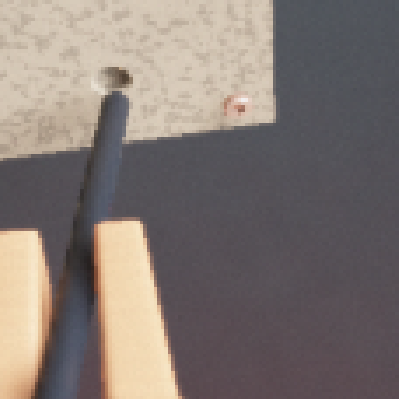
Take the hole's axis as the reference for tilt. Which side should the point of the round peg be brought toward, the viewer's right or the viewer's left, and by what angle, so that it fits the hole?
The viewer's left, 8°

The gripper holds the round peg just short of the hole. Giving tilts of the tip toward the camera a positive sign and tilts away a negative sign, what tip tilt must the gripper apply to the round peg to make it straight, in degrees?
+20°

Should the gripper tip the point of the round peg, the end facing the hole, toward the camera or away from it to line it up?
Toward the camera

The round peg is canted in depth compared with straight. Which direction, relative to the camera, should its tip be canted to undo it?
Toward the camera
